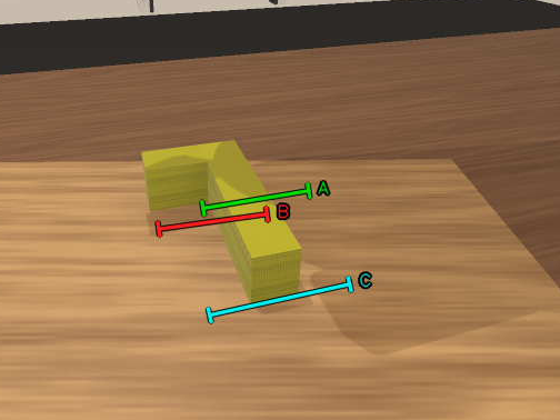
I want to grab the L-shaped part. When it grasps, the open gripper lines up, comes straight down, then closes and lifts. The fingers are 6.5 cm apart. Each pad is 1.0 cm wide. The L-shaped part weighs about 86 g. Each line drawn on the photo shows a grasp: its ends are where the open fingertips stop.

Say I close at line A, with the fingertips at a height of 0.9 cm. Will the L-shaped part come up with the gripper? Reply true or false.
true
